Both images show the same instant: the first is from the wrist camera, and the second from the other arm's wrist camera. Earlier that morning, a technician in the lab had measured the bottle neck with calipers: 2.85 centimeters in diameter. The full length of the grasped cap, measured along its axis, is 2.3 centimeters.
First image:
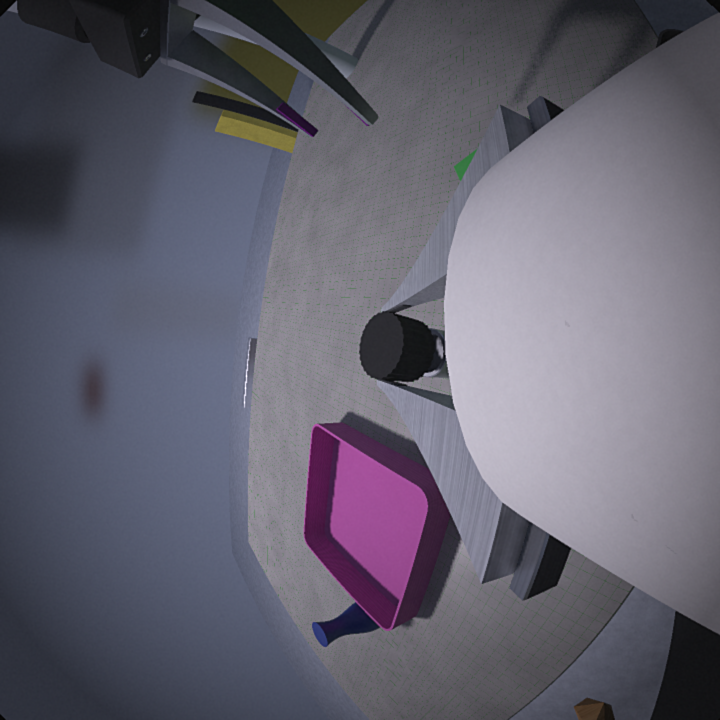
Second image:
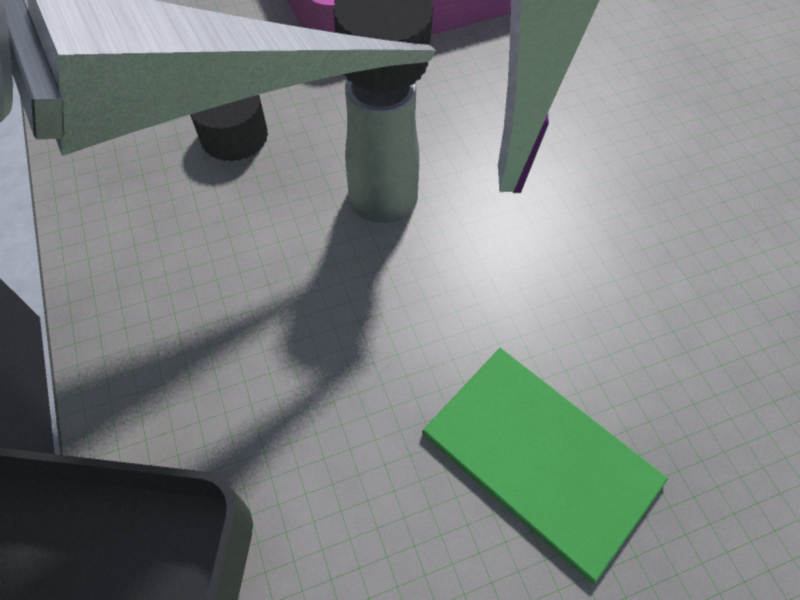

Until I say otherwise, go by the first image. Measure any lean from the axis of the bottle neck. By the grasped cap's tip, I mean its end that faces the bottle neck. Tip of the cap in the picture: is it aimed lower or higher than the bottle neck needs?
lower
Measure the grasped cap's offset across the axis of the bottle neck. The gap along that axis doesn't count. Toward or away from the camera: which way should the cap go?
Toward the camera
